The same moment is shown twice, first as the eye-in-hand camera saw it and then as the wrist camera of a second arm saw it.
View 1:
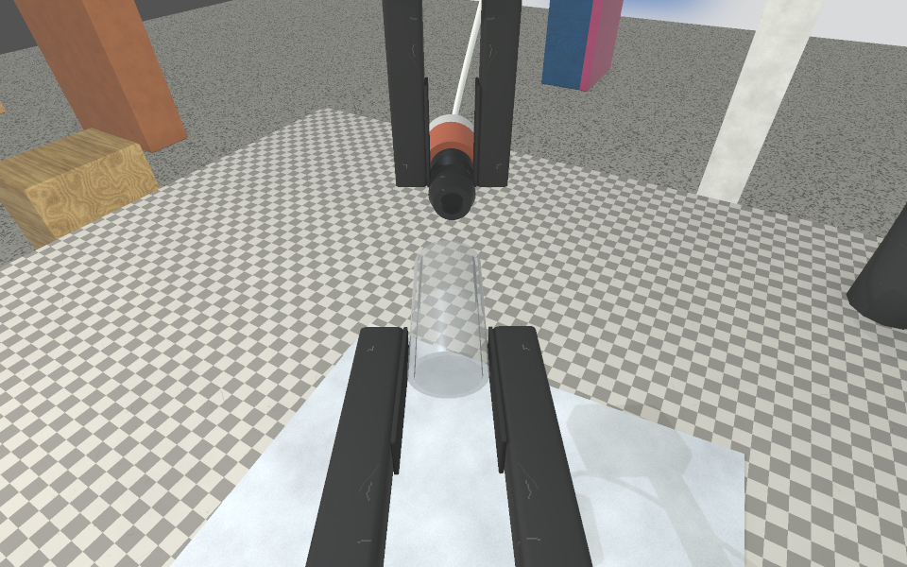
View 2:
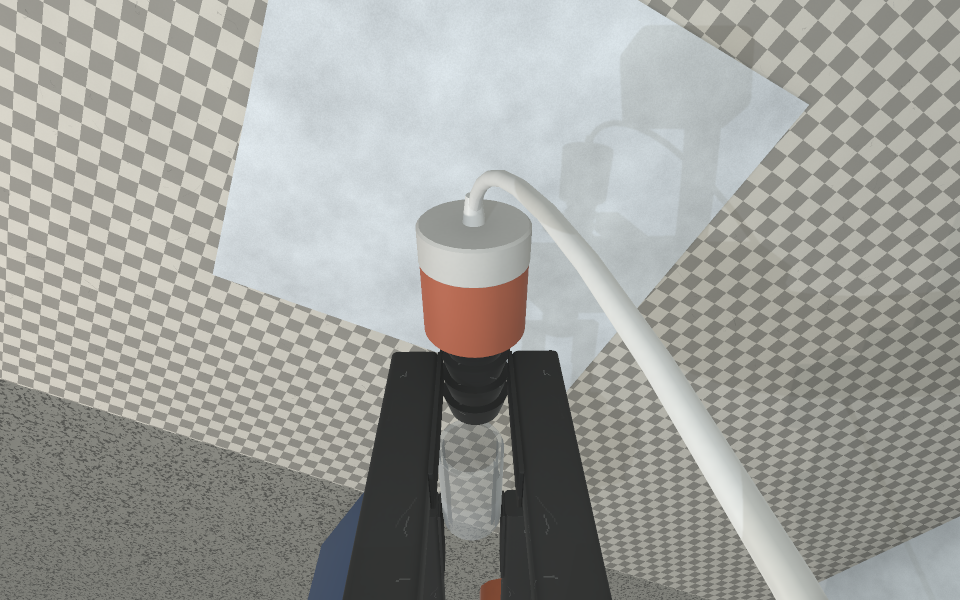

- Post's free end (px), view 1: [452, 203]
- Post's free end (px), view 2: [475, 405]
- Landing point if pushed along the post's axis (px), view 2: [469, 386]
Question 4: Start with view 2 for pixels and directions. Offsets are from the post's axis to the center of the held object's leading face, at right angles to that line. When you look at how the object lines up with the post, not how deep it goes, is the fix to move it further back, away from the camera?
No
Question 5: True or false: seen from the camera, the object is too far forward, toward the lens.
False
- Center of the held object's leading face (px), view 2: [470, 446]
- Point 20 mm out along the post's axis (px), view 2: [475, 453]
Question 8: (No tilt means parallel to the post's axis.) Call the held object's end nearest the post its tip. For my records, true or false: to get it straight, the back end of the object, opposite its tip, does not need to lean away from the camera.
True
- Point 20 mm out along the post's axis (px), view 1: [452, 235]
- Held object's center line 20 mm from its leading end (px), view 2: [471, 479]
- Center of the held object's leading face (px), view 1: [447, 265]
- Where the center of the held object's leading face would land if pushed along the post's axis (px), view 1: [447, 221]
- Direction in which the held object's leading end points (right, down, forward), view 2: [0.00, -0.76, -0.65]
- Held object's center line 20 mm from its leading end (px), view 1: [448, 312]
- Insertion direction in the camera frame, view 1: [-0.02, -0.62, 0.78]
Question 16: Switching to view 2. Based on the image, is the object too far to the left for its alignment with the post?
Yes
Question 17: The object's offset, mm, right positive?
-2 mm
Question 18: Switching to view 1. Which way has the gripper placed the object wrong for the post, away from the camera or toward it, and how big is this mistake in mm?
Away from the camera, 7 mm.
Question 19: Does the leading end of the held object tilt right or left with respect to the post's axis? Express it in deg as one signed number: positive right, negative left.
0
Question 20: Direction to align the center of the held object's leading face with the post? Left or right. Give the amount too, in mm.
2 mm right
